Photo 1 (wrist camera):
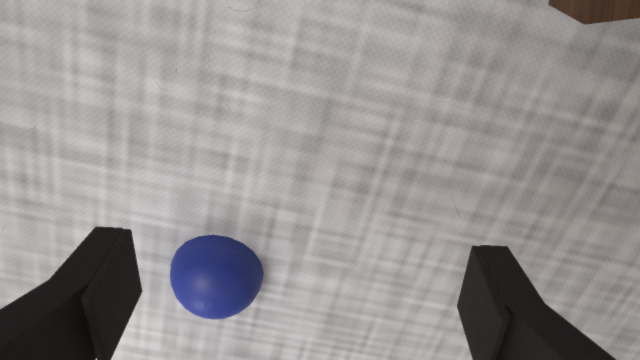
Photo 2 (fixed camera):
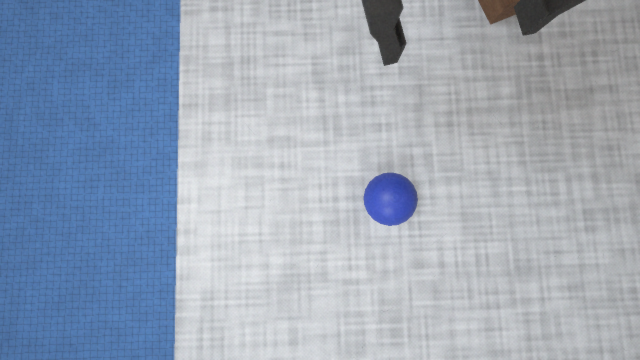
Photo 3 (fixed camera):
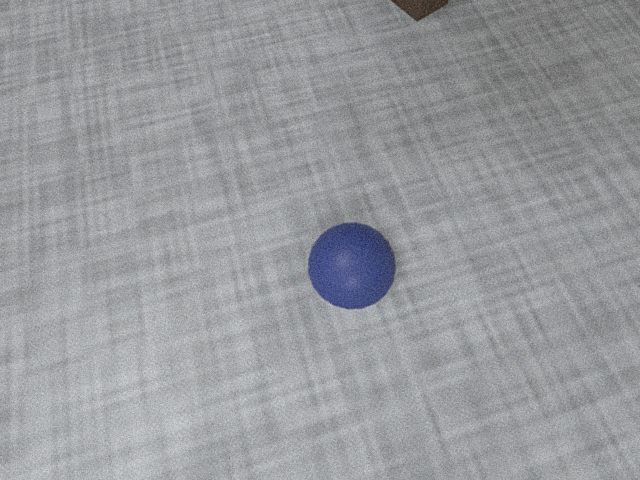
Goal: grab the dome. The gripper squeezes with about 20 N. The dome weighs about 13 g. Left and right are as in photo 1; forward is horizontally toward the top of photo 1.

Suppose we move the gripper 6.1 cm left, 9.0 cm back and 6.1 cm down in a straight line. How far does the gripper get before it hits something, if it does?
All the way
